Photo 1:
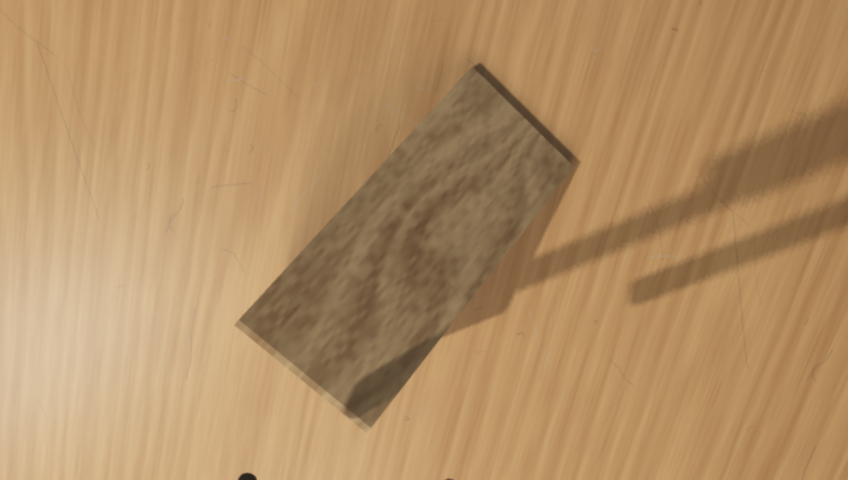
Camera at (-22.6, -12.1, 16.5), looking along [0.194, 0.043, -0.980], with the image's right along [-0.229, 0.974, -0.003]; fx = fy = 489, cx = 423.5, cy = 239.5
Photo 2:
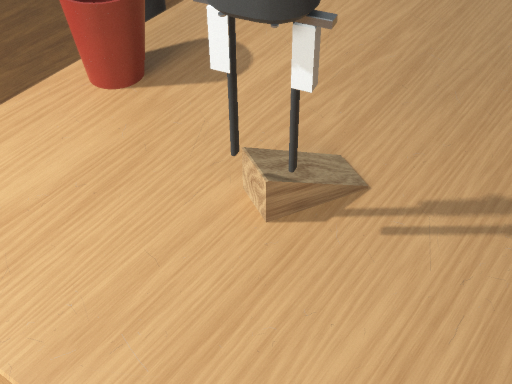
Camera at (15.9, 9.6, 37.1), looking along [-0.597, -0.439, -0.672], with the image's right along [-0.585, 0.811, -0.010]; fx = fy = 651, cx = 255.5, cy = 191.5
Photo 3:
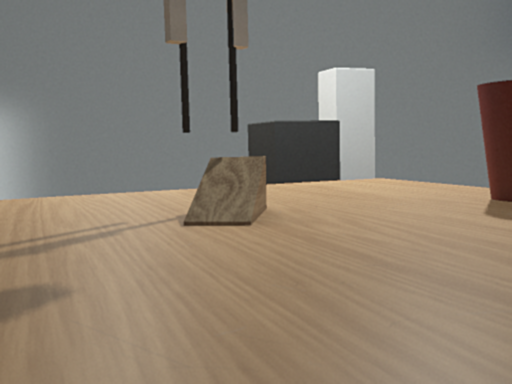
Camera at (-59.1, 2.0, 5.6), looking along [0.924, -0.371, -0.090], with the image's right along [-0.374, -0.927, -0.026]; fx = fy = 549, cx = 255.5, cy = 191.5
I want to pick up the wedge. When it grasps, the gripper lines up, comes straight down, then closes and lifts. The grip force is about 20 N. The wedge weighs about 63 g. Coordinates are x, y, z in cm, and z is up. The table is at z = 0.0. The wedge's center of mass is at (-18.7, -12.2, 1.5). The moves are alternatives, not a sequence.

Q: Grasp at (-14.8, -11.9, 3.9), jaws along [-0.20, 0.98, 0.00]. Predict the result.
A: It slips out as the fingers close.

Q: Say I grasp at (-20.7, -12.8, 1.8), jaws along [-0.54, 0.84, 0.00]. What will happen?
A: A finger hits the wedge on the way in.
